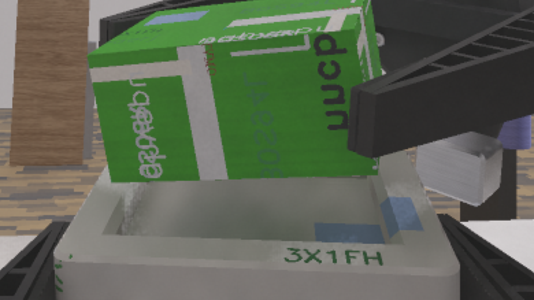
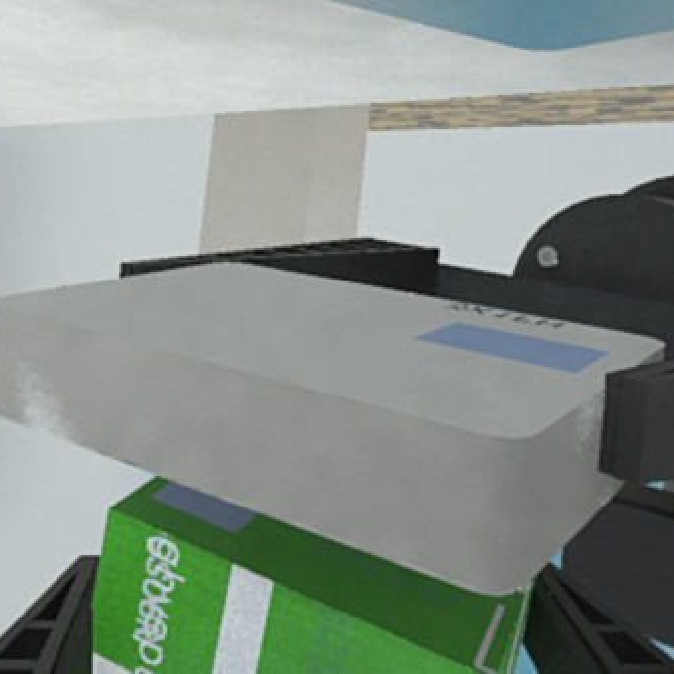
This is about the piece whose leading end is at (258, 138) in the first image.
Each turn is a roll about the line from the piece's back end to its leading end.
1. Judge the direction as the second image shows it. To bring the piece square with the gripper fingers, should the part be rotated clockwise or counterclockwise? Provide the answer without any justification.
counterclockwise

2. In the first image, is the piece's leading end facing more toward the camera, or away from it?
away

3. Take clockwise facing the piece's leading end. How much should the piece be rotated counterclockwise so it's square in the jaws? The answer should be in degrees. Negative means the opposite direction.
25
